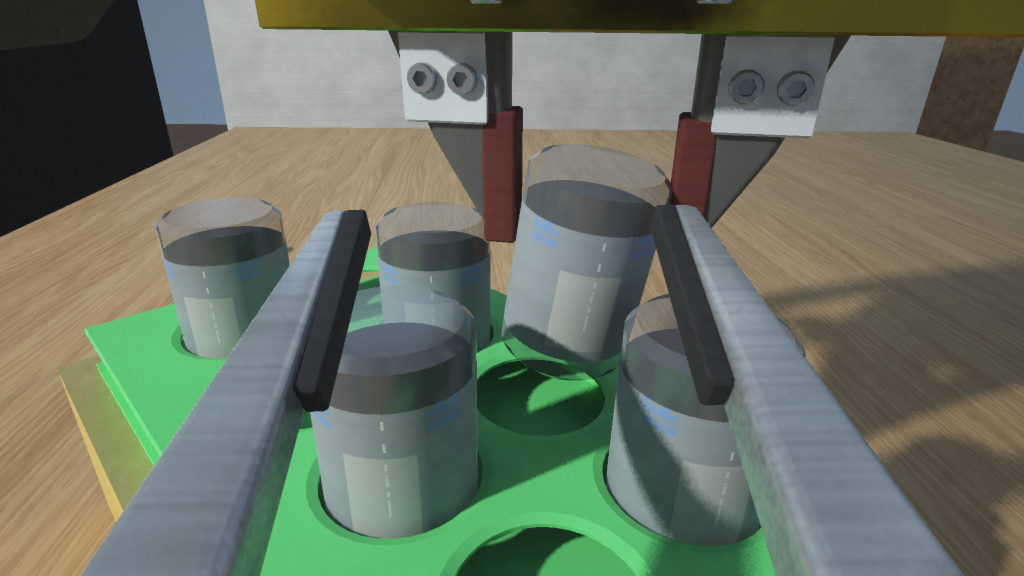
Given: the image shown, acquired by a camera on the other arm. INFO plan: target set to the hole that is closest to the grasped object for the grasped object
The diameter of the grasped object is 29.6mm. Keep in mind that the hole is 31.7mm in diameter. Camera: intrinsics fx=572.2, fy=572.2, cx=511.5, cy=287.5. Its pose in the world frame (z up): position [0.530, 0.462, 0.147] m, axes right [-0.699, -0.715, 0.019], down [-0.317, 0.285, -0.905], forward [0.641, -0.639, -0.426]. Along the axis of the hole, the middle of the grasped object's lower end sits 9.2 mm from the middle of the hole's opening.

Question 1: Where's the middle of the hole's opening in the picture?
[538, 389]
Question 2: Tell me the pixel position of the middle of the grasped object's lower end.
[561, 345]
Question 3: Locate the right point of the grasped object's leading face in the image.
[613, 354]
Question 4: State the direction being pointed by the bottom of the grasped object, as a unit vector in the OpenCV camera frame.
[-0.14, 0.85, 0.50]
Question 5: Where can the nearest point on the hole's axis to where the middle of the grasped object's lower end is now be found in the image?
[540, 356]
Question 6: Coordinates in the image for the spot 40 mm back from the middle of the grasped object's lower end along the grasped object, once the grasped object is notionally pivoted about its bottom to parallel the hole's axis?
[572, 182]
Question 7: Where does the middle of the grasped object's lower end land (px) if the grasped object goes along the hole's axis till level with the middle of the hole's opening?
[559, 377]
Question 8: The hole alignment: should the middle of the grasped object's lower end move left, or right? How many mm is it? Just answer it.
Left, 4.9 mm
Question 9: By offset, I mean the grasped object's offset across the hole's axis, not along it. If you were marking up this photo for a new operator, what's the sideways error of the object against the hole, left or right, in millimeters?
Right, 4.9 mm
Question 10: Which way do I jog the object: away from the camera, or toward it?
toward
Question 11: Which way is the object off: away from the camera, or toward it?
away
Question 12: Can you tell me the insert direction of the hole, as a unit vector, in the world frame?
[0.00, 0.00, -1.00]
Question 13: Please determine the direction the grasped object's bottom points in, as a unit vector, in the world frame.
[0.15, 0.02, -0.99]
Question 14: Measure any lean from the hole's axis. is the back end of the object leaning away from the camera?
no
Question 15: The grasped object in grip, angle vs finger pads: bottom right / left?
Left
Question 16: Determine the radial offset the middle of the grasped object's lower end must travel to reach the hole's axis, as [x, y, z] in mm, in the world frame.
[0.1, 7.4, 0.0]
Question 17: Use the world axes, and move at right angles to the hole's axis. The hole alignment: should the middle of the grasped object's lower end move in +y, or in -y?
+y
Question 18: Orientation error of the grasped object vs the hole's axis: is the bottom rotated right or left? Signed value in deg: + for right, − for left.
-7.3
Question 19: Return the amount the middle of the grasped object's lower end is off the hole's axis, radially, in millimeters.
7.4 mm
